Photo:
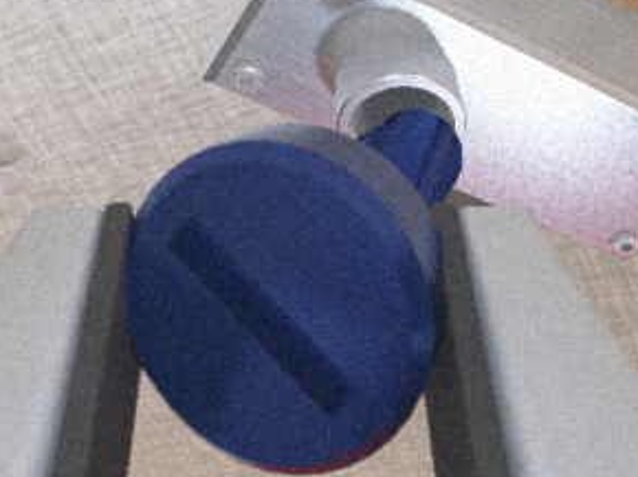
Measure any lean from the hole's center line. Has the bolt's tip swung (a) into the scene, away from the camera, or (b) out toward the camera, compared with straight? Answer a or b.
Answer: a

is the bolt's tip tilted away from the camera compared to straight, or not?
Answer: yes

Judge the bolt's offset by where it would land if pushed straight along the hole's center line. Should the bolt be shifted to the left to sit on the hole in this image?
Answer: Yes

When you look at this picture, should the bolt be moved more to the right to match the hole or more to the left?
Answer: left

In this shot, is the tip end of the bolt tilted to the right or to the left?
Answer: It's tilted to the right.

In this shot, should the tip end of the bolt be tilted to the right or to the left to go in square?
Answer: It should be tilted to the left.

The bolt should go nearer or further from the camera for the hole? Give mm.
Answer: Further, 4.4 mm.

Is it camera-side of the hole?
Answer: Yes.
